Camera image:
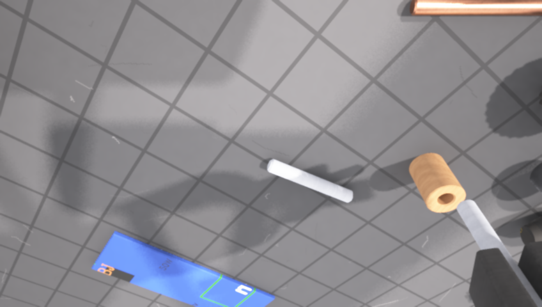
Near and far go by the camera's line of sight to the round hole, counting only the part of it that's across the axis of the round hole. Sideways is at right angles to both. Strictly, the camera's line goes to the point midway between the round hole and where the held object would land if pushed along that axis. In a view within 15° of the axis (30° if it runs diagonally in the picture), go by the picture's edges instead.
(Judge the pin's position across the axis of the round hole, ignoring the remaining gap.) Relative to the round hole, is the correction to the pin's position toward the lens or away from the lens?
Away from the lens
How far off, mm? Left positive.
-4.9 mm
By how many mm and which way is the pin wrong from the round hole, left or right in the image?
4.9 mm right
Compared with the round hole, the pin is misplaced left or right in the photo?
Right
